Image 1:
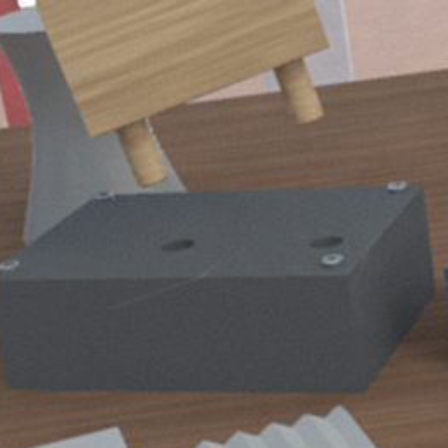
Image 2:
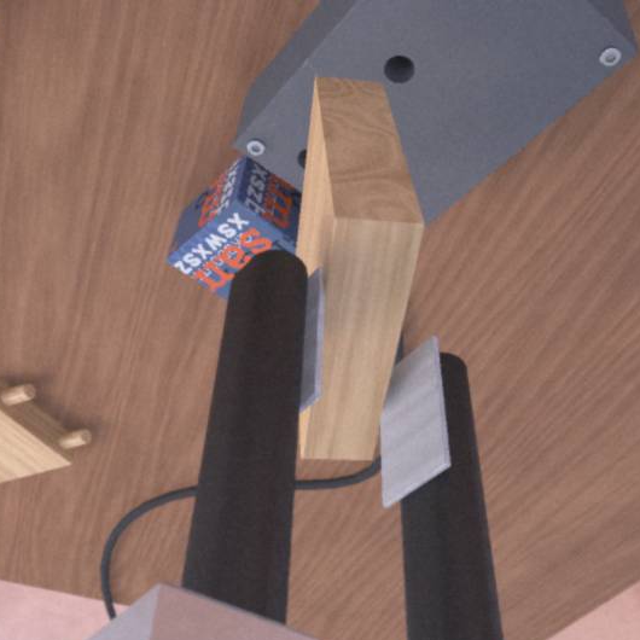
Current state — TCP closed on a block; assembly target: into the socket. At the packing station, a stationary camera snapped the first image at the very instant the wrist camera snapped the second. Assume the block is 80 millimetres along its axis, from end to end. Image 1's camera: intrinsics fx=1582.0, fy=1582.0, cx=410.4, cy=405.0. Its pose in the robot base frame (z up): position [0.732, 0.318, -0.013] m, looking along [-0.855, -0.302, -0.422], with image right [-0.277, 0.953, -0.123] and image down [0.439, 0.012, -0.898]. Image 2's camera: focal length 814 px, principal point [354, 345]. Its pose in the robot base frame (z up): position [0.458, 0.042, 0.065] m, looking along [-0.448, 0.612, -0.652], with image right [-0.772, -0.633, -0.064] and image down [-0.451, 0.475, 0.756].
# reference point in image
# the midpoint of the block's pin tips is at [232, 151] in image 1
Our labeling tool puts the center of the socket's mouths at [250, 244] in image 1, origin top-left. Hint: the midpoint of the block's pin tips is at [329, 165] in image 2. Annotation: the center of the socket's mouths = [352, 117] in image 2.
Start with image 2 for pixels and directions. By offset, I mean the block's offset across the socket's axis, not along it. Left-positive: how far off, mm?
4.9 mm

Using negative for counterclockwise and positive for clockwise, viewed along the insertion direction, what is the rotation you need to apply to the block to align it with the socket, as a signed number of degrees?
+31°

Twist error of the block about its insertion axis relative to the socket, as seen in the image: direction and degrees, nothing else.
counterclockwise 31°

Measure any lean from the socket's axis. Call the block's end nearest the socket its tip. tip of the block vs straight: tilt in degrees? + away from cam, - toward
+10°

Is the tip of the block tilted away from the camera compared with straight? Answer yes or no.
yes

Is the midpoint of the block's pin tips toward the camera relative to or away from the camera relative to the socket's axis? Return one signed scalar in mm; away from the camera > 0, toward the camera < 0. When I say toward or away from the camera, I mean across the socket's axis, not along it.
-1.3

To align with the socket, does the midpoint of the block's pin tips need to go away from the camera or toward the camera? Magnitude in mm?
Away, 1.3 mm

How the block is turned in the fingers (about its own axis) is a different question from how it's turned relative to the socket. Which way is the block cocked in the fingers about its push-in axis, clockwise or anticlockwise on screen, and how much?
anticlockwise, 31°

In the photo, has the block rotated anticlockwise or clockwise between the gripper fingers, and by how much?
It has rotated 31° anticlockwise between the fingers.

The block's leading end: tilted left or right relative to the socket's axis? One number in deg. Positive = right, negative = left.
-8

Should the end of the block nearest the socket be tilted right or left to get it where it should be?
right
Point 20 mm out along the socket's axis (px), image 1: [237, 168]
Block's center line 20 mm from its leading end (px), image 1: [201, 73]
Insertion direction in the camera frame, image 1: [0.12, 0.90, 0.42]
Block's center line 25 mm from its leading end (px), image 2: [336, 212]
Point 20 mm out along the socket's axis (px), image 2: [348, 158]
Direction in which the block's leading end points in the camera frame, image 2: [-0.09, -0.64, 0.77]
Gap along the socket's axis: 25.8 mm
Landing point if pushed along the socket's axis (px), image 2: [336, 111]
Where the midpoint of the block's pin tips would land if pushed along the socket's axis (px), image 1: [249, 250]

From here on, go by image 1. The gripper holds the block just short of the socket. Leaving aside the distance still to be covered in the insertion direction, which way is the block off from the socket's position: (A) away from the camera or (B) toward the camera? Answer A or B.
B

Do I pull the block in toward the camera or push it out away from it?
Push it out away from the camera, 5.0 mm.

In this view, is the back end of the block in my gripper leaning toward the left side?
Yes

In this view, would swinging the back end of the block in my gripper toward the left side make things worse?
Yes
